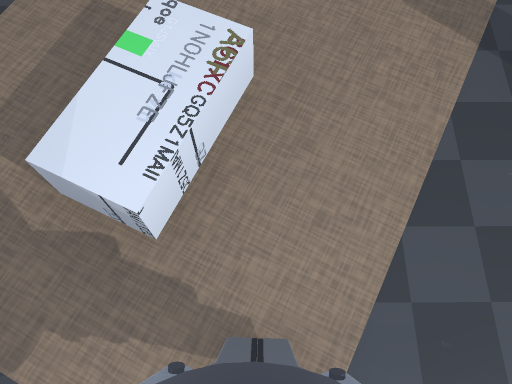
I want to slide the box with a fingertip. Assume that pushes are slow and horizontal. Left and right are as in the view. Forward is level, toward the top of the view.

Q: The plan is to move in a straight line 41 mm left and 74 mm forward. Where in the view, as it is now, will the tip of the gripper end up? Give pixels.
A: (160, 166)

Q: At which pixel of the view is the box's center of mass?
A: (155, 111)

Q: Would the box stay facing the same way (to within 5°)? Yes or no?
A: No
